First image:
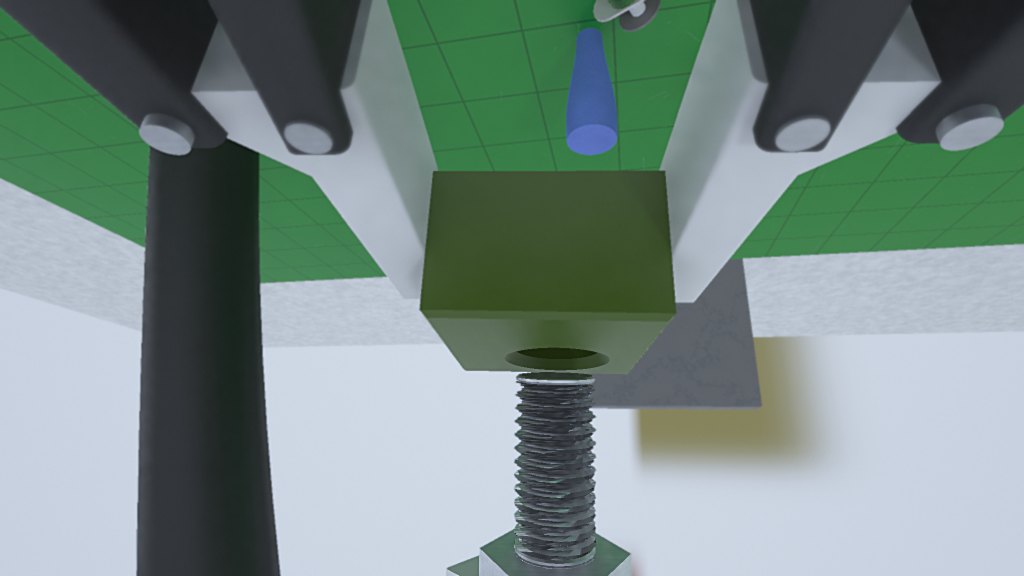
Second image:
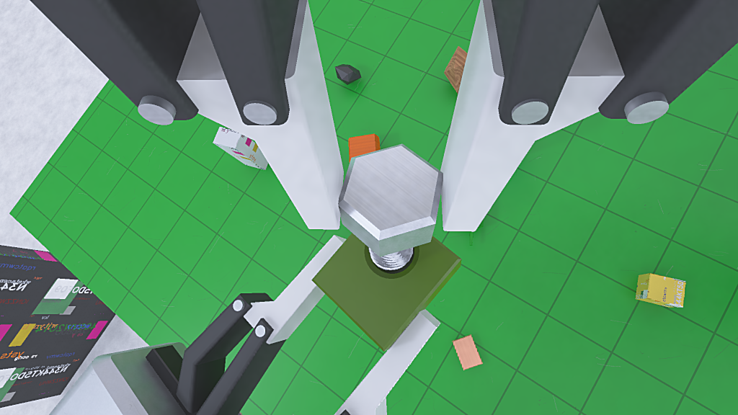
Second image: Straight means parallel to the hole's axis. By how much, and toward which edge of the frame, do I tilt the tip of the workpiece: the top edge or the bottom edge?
11° toward the top edge
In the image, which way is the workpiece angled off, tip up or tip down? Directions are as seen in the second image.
Tip down
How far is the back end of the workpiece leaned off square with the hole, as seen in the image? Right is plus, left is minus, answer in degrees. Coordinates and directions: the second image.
10°
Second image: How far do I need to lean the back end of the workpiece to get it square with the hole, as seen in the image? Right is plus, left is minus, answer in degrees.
-10°
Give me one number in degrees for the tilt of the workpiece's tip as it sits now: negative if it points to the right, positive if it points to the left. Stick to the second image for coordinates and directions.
+10°
